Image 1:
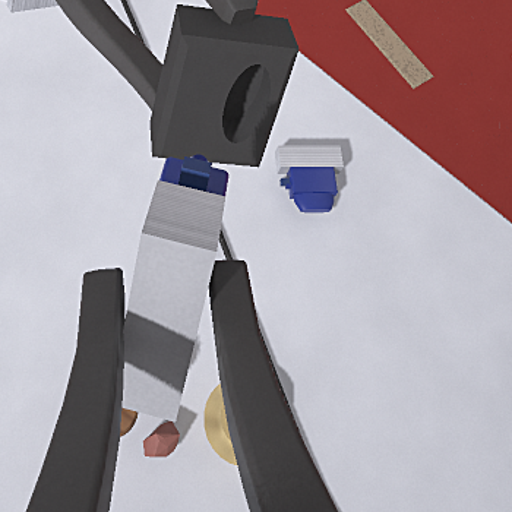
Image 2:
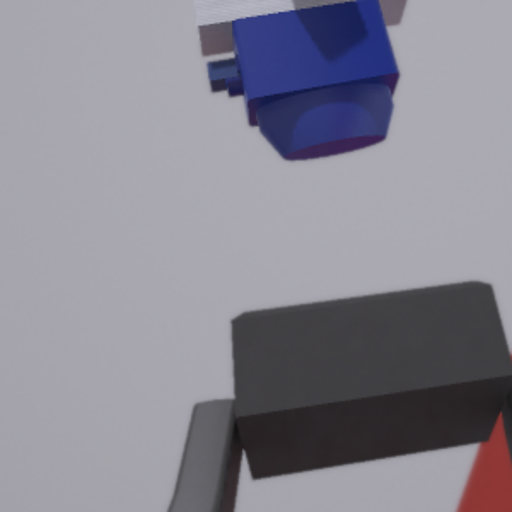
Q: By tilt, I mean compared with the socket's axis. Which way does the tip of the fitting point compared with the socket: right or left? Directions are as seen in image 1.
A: Right
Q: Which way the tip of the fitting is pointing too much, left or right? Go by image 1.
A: It points too much to the right.
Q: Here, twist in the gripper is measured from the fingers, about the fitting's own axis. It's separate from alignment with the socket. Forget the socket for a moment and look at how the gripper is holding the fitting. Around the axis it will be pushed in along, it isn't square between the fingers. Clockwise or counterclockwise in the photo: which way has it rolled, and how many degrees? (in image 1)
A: clockwise, 13 degrees
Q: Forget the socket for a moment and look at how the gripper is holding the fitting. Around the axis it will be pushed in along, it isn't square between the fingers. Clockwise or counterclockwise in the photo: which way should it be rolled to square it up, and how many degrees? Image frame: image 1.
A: counterclockwise, 13 degrees
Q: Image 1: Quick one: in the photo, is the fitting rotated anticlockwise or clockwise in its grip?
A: It's rotated clockwise in its grip.
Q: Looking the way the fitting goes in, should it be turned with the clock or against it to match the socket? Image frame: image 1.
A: With it
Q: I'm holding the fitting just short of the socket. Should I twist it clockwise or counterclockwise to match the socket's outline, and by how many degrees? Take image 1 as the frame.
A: Clockwise, 2 degrees.
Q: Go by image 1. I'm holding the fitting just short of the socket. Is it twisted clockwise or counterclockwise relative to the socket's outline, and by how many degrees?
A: Counterclockwise, 2 degrees.
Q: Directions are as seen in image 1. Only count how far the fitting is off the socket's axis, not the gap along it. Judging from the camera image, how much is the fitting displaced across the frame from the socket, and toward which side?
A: 16.0 mm toward the left
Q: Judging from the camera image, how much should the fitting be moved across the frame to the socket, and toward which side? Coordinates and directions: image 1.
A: 16.0 mm toward the right
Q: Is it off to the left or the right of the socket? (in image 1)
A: left
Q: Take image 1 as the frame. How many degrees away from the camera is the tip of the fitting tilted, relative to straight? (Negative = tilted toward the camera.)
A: 11°
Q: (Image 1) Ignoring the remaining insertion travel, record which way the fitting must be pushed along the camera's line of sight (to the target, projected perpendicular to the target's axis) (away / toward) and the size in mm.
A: Away, 4.2 mm
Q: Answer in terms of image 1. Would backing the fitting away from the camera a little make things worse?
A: No
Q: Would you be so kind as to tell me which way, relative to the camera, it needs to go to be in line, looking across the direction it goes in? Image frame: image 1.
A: Away from the camera
